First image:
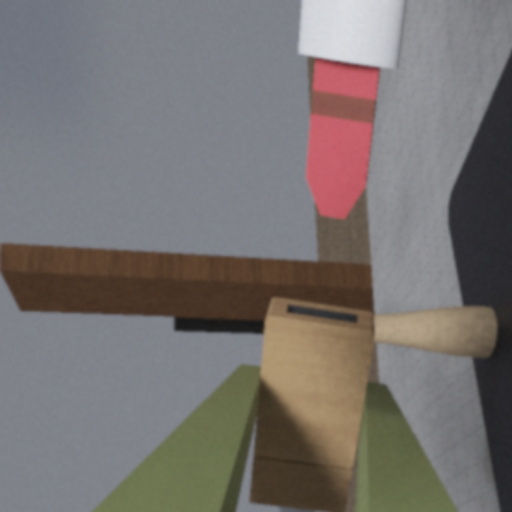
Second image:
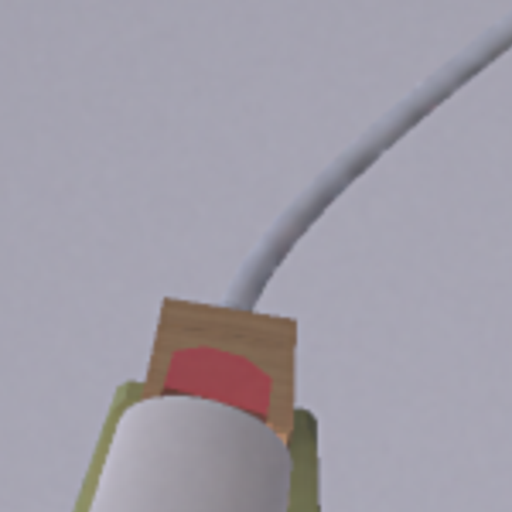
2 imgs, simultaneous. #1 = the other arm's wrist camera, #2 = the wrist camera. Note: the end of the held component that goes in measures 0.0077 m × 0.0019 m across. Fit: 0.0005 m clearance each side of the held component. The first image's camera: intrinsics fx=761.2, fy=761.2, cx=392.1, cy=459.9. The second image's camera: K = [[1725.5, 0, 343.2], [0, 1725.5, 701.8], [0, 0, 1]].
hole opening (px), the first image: (322, 313)
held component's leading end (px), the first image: (333, 216)
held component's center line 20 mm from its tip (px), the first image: (349, 47)
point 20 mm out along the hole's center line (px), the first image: (344, 144)
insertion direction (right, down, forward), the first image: [-0.17, 0.85, 0.50]
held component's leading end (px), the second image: (224, 356)
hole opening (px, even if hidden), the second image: (211, 457)
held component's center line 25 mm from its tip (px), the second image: (197, 485)
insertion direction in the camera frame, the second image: [-0.01, -0.54, 0.84]
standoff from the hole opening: 8.9 mm
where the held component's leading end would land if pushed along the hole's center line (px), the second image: (229, 316)
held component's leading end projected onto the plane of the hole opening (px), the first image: (324, 280)
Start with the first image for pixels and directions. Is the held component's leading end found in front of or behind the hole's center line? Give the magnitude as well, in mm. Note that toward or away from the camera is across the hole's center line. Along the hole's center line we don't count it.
behind, 12.9 mm
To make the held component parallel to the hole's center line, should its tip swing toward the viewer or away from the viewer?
away
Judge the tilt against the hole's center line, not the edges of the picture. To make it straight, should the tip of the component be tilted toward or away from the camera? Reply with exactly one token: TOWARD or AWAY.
AWAY
